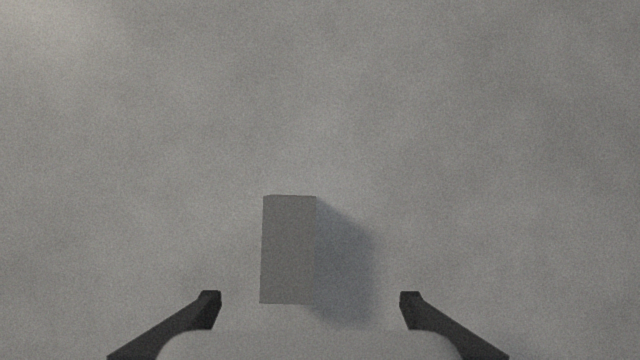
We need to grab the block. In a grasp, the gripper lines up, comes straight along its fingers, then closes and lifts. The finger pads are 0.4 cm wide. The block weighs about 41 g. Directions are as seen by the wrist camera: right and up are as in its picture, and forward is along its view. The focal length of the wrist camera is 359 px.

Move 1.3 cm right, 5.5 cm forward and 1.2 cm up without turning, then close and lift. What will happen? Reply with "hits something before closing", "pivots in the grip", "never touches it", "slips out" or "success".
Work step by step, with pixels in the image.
Open fingertips: (274, 240) and (400, 241)
Their height above the table: 1.2 cm
Way in: a finger hits the block at (260, 270).
Answer: hits something before closing

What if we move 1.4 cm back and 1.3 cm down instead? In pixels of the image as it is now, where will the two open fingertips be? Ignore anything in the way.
(210, 350) and (408, 350)

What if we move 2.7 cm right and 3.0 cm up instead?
(294, 218) and (470, 219)

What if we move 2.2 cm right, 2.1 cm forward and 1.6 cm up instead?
(286, 246) and (439, 247)

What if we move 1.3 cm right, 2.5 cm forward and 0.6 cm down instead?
(267, 293) and (416, 293)
